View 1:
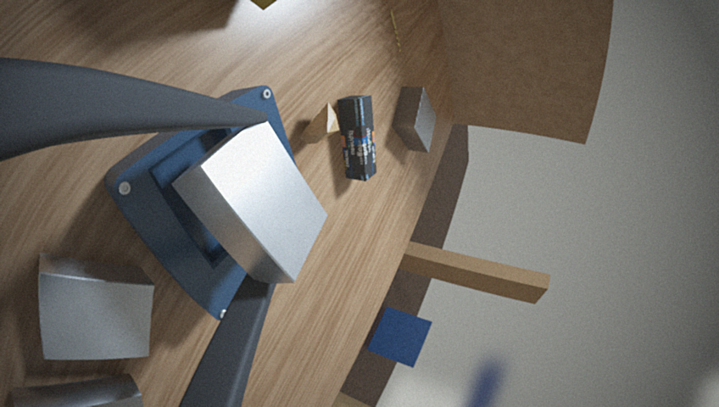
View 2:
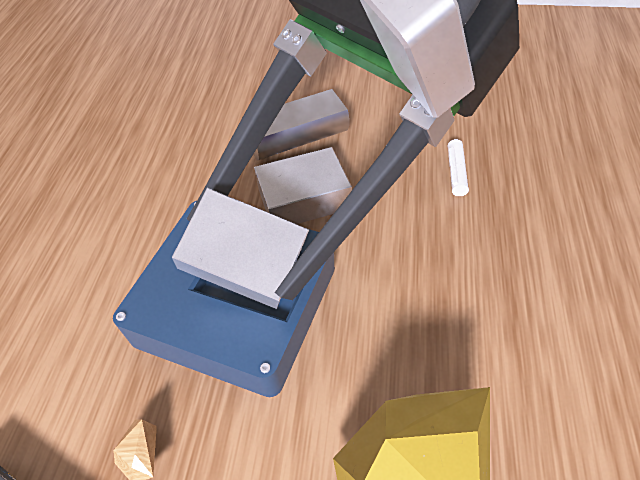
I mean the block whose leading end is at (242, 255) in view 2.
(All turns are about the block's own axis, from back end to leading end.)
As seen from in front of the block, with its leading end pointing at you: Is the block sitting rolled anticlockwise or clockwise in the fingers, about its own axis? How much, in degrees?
Clockwise, 22.0°

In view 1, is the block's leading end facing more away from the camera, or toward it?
Away

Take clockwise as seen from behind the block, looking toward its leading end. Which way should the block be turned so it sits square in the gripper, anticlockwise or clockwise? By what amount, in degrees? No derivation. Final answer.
Clockwise, 22.0°

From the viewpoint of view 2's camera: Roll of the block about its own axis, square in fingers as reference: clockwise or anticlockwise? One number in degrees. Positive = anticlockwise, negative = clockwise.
22.0
